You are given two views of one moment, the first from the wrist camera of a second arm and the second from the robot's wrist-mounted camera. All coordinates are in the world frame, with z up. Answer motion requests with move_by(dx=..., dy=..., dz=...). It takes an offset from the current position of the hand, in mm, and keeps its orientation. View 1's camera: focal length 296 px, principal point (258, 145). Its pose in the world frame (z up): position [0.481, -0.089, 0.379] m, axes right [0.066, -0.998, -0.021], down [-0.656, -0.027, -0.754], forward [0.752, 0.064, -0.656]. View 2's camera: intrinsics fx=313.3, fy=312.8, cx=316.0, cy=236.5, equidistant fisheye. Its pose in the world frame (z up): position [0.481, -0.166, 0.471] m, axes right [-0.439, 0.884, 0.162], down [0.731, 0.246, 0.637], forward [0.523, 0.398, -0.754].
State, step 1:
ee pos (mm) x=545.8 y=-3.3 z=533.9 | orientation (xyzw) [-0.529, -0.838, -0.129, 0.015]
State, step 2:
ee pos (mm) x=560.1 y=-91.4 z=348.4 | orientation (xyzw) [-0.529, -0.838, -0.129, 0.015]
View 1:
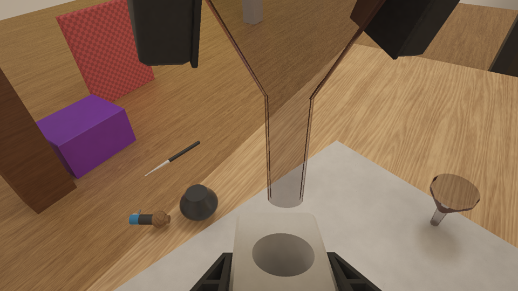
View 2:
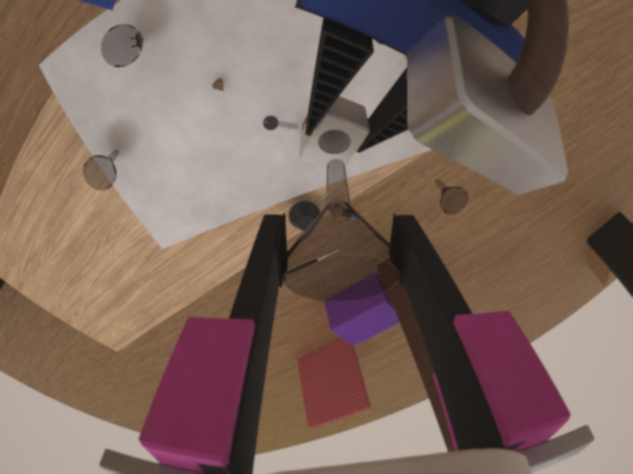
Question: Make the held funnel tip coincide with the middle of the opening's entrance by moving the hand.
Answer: move_by(dx=-7.6, dy=0.0, dz=-20.6)
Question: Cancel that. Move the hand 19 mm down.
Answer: move_by(dx=0.0, dy=0.0, dz=-19.0)
